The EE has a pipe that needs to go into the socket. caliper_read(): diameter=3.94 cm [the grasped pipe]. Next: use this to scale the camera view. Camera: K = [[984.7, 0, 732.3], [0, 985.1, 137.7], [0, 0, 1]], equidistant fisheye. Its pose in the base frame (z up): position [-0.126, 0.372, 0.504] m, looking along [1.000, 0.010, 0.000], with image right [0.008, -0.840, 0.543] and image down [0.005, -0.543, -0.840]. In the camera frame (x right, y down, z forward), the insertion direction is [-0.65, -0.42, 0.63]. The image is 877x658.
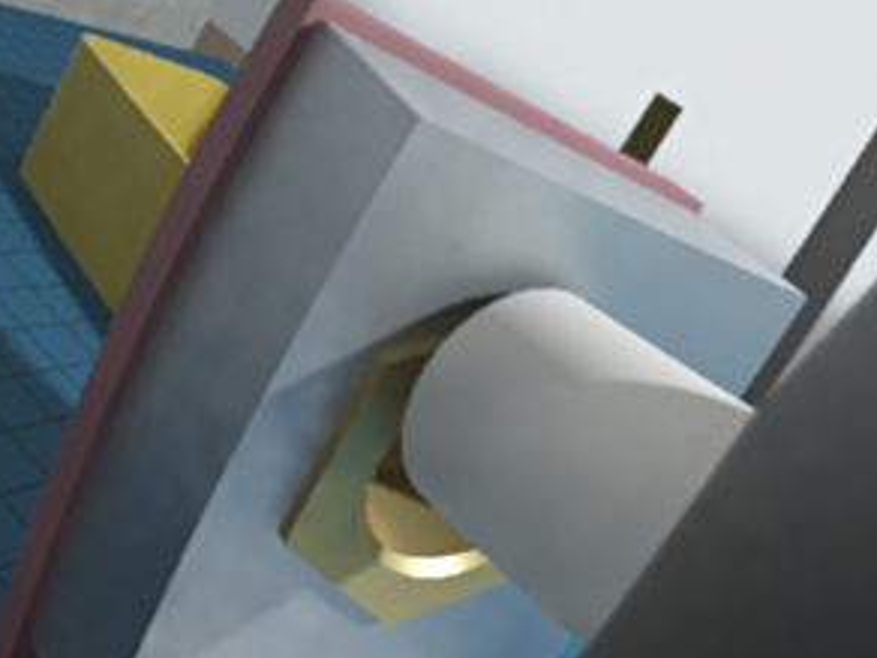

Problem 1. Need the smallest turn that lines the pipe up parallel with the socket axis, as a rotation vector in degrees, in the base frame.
[6, -5, -2]
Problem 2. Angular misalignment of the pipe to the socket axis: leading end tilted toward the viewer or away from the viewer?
away
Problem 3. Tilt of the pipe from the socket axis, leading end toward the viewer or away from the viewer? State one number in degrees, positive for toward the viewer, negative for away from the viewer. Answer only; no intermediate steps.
-2
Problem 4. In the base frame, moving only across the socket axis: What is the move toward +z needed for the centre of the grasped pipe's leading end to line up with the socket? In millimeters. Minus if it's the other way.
-17.1
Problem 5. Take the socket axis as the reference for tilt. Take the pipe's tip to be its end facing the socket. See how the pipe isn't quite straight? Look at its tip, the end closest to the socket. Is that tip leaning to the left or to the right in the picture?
Left
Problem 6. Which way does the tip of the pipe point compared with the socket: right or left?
Left
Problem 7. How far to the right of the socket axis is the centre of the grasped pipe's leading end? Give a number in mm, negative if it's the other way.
11.5
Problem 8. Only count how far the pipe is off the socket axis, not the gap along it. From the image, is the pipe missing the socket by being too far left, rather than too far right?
No
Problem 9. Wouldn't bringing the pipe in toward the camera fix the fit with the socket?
No
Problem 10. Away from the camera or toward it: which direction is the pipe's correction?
Away from the camera.
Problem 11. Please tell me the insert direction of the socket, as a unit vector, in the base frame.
[0.62, 0.78, 0.00]
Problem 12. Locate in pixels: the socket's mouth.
[481, 481]
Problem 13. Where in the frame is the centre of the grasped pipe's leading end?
[510, 404]
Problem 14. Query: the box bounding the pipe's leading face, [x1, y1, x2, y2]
[402, 289, 605, 509]
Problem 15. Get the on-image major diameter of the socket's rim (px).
238 px
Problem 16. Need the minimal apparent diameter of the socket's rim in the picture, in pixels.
145 px
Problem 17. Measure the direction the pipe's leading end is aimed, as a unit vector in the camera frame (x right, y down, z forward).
[-0.74, -0.32, 0.60]
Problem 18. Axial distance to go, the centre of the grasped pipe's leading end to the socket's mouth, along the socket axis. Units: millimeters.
2.8 mm
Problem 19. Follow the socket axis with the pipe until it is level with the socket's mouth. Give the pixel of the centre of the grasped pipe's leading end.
[501, 393]
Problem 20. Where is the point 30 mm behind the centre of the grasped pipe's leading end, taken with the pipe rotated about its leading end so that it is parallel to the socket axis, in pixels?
[625, 532]
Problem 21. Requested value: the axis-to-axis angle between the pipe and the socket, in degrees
8 deg
